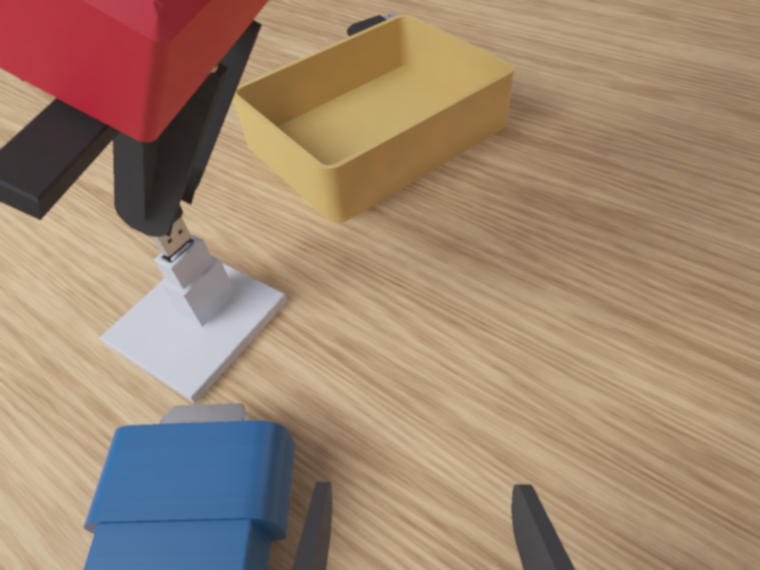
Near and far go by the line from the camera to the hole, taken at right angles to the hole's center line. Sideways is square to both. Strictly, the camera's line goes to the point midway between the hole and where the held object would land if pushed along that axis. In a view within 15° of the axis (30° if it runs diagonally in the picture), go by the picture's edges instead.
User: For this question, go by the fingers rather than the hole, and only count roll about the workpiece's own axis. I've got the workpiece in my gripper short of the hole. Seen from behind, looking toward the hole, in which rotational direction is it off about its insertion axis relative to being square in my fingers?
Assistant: Clockwise
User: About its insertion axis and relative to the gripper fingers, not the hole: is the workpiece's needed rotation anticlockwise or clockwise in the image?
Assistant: anticlockwise
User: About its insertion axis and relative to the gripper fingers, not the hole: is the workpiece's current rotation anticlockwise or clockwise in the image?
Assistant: clockwise
